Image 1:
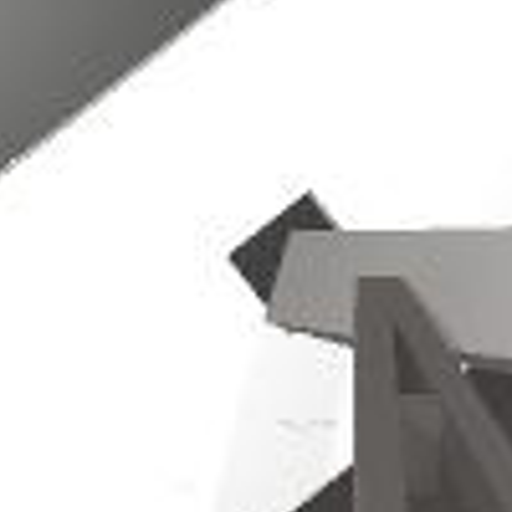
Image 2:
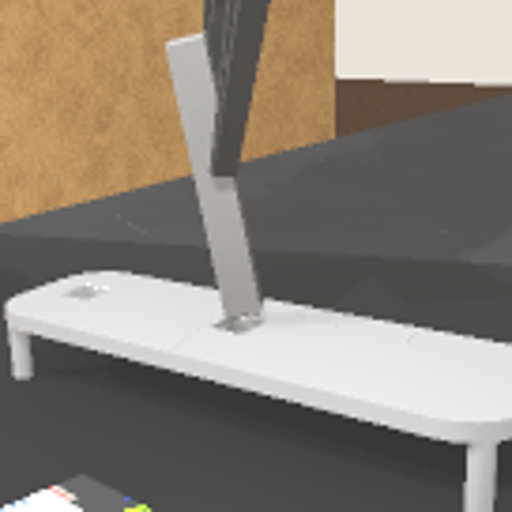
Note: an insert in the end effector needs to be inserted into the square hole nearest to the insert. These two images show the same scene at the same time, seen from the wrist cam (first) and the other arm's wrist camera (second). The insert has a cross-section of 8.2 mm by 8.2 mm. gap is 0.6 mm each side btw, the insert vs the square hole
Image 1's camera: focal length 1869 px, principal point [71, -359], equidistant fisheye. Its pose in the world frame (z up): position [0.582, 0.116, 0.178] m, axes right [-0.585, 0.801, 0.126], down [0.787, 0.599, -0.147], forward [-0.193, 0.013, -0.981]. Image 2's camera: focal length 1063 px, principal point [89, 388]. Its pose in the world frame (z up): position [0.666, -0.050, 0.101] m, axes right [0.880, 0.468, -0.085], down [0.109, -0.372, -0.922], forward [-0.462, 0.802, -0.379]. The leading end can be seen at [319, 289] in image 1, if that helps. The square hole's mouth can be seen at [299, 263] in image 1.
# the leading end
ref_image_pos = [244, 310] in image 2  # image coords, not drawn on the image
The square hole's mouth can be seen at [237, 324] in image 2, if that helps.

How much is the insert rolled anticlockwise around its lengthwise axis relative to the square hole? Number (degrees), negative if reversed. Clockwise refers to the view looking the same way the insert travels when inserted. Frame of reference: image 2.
33.0
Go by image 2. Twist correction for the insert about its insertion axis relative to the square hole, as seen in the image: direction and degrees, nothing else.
clockwise 33.0°
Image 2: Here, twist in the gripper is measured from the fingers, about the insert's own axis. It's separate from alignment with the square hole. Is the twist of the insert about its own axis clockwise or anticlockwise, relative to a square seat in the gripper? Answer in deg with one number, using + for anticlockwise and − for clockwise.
-17.6
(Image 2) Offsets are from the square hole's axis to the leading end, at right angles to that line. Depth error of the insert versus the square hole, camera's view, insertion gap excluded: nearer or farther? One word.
farther
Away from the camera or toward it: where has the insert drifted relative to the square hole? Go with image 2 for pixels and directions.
Away from it
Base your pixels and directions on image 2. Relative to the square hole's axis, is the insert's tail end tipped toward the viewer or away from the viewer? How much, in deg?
away, 0.3°
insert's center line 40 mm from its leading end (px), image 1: [499, 303]
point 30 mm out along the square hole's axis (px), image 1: [401, 334]
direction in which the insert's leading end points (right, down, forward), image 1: [-0.17, 0.30, 0.94]
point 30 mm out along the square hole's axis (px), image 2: [233, 194]
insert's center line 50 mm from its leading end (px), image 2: [197, 91]
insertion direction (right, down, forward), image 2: [0.08, 0.92, 0.38]
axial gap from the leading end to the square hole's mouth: 2.6 mm
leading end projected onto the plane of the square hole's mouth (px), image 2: [244, 321]
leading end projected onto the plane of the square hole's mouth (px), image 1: [311, 284]
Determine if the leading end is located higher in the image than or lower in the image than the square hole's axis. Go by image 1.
lower
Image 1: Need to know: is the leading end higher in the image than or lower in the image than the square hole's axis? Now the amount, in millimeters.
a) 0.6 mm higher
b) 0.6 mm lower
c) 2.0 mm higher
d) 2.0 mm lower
d
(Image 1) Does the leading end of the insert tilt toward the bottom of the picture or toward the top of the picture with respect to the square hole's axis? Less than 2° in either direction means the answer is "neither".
down
